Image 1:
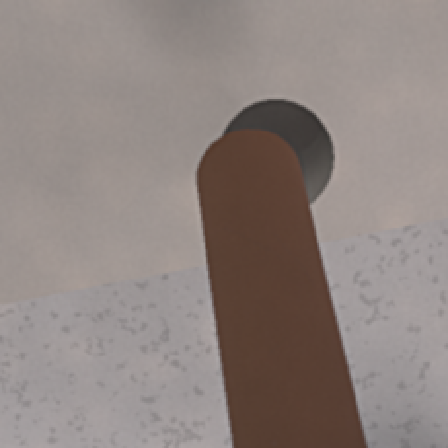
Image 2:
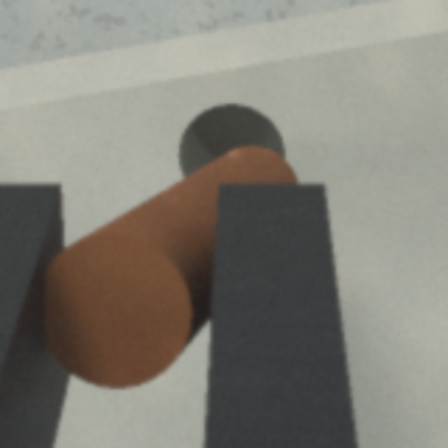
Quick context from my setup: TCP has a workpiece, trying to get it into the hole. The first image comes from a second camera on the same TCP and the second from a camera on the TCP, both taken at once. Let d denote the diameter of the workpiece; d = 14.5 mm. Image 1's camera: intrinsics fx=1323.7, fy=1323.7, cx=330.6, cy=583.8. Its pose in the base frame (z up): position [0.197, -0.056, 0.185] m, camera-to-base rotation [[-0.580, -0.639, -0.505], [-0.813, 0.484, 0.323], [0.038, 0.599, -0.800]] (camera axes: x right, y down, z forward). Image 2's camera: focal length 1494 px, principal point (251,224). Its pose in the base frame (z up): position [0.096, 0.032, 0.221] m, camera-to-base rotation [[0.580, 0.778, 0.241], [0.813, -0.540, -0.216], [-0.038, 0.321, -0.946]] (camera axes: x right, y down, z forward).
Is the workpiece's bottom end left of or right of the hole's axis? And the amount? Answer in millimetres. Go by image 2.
4.1 mm right
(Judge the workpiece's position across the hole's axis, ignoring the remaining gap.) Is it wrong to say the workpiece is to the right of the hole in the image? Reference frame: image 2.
No
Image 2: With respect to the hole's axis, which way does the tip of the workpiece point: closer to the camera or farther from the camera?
farther
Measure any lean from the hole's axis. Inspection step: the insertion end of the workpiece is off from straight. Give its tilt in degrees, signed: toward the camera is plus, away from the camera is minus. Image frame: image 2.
-10°
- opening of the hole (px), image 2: (231,156)
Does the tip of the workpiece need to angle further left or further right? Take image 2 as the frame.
Further left
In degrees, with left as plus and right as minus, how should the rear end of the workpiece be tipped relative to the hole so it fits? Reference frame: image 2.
-7°
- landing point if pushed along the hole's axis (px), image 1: (249,145)
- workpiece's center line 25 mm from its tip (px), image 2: (226,216)
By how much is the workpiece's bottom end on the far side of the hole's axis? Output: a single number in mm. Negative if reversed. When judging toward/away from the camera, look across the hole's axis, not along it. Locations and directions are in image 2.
1.4
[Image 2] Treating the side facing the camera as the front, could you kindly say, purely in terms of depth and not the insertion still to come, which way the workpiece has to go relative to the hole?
Toward the front
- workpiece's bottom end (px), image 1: (248,178)
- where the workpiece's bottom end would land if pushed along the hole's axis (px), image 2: (255,168)
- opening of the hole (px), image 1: (276,158)
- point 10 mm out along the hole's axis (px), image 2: (228,174)
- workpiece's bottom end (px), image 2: (252,194)
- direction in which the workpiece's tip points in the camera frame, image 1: [-0.14, -0.73, 0.67]
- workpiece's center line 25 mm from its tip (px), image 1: (268,283)
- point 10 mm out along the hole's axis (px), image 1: (276,182)
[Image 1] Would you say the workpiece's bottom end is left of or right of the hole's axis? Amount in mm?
3.9 mm left
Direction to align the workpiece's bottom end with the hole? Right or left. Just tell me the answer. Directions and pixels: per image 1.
right
